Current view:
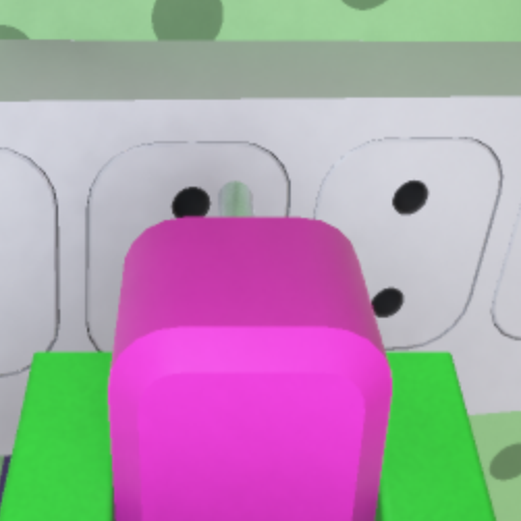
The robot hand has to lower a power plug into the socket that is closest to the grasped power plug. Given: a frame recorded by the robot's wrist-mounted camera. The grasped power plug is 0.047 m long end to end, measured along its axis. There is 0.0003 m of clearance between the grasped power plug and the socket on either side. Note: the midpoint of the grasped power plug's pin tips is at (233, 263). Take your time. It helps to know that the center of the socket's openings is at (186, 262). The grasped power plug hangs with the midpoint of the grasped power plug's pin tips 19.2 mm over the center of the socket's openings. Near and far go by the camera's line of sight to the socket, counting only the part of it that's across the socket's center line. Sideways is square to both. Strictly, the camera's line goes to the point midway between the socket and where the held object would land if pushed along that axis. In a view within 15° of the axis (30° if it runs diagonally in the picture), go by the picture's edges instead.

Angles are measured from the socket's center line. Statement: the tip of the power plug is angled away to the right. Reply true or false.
true
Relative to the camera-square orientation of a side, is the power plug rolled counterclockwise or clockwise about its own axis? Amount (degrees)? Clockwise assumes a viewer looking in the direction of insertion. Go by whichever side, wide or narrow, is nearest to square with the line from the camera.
clockwise, 5 degrees
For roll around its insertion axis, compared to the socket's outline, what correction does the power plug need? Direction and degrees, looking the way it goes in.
Clockwise 4°
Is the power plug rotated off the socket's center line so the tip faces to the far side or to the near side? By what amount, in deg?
far side, 8 degrees
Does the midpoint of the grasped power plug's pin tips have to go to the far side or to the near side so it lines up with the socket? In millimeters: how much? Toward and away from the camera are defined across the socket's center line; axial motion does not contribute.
far side, 8.7 mm
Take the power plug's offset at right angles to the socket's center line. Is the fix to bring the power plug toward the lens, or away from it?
Away from the lens, 8.7 mm.
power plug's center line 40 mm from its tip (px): (245, 446)
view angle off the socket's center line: 32 degrees
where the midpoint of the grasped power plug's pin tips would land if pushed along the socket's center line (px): (200, 199)
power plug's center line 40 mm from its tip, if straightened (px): (331, 456)
